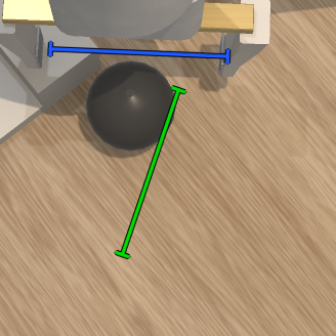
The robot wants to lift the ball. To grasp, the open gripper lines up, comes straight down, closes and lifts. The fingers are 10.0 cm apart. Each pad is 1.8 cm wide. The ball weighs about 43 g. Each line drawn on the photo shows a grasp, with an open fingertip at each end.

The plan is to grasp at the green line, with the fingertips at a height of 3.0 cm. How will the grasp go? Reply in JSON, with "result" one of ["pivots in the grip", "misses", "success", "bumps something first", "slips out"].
{"result": "bumps something first"}
